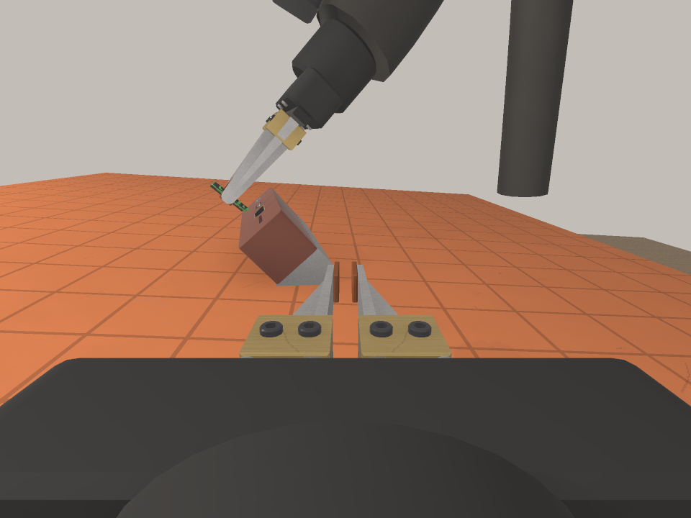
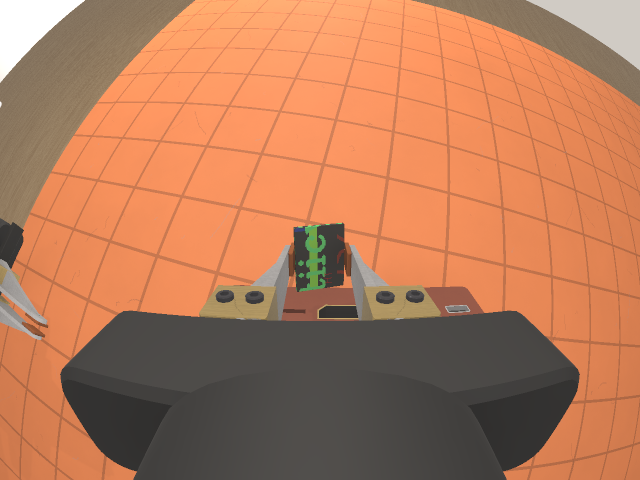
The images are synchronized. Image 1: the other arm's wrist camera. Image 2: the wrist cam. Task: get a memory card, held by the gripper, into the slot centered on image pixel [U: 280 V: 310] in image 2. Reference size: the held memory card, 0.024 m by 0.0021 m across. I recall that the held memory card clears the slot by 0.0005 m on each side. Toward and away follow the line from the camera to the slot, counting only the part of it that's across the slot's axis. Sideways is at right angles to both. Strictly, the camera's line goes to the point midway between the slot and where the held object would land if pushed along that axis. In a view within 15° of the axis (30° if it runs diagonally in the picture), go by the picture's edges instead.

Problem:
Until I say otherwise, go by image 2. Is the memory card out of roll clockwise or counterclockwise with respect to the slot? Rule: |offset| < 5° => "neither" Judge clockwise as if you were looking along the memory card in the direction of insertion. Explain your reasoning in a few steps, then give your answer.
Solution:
Across its leading end, its midline runs from (296, 291) to (342, 284)
Matched to the slot, that would run from (296, 288) to (344, 287)
So it's rolled about 17° counterclockwise
Answer: Counterclockwise
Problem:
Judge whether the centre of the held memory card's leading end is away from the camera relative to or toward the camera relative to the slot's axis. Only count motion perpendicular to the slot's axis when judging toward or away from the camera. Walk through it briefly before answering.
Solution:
Image 2: leading end at (320, 287), slot at (280, 310)
Image 1: leading end at (245, 210), slot at (260, 219)
Let g be the gap along the axis, d the offset away from image 2's camera, and s the offset to the right in image 2
s ≈ 19.9 mm
In image 2 it looks 10.0 mm out along the axis: 0.8 g + 0.6 d - 0.05 s = 10.0
In image 1 it looks -3.6 mm across the axis (right is positive): -1.0 d + 0.06 s = -3.6
Solving: g = 10.1 mm, d = 4.8 mm
Answer: Away
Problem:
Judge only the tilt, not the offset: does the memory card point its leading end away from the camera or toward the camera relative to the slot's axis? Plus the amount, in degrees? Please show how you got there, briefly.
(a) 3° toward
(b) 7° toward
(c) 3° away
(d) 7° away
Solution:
If it were straight, the memory card would be seen about 57° from end-on
It's seen about 64° from end-on
Its tail end leans 64 - 57 = 7° away from the camera, so its leading end points toward the camera
Answer: b
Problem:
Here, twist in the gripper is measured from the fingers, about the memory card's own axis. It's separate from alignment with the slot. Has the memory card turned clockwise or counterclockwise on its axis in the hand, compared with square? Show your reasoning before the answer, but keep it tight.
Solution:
Across its leading end, its midline runs from (296, 291) to (342, 284)
Square in the fingers, that would run from (296, 288) to (344, 287)
So it's rolled about 17° counterclockwise
Answer: Counterclockwise
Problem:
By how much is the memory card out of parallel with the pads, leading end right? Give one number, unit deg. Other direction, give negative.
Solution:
1
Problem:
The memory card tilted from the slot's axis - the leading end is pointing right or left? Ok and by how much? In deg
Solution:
Right, 1°
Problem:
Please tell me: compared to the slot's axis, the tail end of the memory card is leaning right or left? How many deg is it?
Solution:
Left, 1°
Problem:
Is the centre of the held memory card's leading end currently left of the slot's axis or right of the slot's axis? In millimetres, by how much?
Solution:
Right, 19.9 mm
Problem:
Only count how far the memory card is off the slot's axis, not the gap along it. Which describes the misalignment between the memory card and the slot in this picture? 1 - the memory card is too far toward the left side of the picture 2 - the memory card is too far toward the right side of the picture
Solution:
2
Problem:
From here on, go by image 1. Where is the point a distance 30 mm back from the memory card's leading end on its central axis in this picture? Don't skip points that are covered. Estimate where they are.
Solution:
(214, 185)
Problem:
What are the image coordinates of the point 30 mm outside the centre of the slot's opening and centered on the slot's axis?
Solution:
(231, 190)
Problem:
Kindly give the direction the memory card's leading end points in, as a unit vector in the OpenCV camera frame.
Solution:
[0.69, 0.59, 0.42]
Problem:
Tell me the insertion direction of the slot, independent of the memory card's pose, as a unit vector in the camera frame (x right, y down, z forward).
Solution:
[0.62, 0.68, 0.39]
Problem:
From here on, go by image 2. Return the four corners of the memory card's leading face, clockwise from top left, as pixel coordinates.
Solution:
(296, 290), (342, 283), (343, 285), (297, 292)
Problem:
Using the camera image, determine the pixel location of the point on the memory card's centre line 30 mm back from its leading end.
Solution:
(319, 229)
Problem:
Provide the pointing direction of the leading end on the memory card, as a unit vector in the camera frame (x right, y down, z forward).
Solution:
[0.01, 0.95, 0.30]
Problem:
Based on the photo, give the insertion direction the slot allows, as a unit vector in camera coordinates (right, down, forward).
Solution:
[-0.02, 0.91, 0.41]
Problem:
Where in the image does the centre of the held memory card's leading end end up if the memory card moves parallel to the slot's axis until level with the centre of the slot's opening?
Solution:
(319, 304)
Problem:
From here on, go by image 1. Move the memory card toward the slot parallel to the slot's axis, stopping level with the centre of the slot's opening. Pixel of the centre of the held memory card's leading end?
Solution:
(254, 219)
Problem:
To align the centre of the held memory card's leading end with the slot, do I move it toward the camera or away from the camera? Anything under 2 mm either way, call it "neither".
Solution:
Toward
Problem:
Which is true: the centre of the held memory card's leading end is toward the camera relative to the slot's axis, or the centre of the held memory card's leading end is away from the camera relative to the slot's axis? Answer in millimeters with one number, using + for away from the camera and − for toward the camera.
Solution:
20.2
